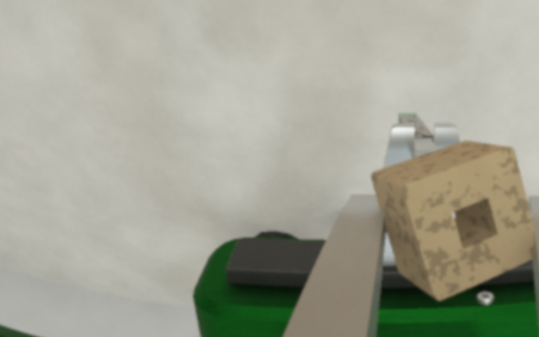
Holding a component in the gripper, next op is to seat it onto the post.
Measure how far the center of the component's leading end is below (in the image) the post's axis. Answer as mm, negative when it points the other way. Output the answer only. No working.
-0.3
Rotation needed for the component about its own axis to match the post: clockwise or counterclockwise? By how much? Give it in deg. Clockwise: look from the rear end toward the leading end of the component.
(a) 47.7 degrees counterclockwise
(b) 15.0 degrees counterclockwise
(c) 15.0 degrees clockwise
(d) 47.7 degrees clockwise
c
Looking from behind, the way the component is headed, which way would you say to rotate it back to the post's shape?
Clockwise.
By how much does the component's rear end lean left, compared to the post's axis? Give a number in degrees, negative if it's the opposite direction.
-18.8
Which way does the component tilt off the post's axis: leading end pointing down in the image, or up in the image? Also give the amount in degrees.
1.8 degrees down
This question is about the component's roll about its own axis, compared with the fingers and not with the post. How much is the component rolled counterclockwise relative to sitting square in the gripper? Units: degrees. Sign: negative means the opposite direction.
16.2
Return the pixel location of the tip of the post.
[427, 160]
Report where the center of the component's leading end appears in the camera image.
[434, 207]
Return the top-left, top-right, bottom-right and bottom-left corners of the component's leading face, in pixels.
[368, 172], [468, 138], [494, 236], [399, 275]
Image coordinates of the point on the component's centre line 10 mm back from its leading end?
[458, 216]
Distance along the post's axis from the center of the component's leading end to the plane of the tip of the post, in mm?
Hard to tell when looking along the axis: roughly 55 to 74 mm. A look from the side would help.
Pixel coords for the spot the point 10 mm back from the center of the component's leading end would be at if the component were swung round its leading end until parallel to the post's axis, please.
[439, 219]
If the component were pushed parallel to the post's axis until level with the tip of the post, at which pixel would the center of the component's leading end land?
[415, 159]
